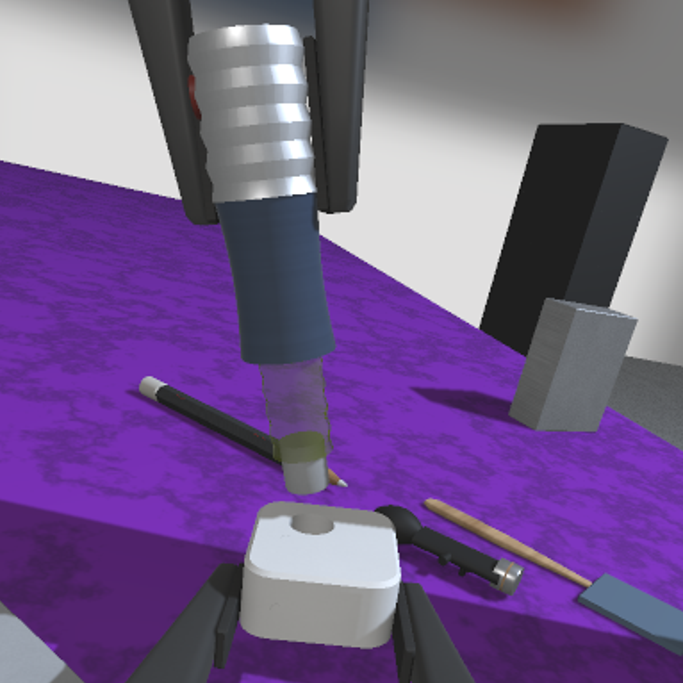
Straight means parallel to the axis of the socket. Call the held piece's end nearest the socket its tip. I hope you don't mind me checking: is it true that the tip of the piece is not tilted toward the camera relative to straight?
Yes
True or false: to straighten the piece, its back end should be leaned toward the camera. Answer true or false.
false
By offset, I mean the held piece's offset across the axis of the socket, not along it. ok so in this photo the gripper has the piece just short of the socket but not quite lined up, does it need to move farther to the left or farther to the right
farther to the right
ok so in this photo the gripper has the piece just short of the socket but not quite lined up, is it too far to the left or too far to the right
too far to the left
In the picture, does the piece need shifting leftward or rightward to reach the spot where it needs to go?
It needs shifting rightward.
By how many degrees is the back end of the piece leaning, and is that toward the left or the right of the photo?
13°, toward the left.
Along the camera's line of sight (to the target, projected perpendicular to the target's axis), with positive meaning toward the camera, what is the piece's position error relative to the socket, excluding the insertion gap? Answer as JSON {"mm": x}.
{"mm": -5}
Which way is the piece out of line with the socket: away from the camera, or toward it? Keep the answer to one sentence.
It is out of line away from the camera.
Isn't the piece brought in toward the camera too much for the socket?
No
